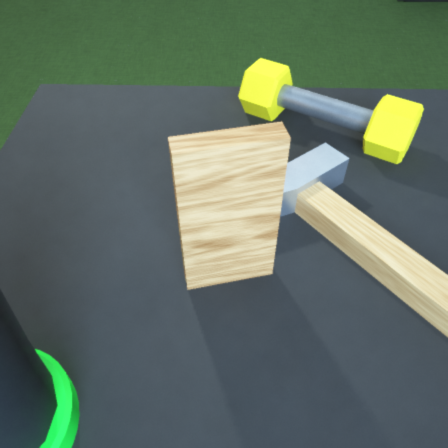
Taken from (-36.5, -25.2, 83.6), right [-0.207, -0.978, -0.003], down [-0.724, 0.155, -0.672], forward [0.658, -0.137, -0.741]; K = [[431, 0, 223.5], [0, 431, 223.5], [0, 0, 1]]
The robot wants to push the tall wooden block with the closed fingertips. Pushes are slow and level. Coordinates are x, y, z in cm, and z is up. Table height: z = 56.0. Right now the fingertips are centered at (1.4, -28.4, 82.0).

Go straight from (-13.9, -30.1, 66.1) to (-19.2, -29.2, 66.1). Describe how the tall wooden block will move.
It starts to tip over.
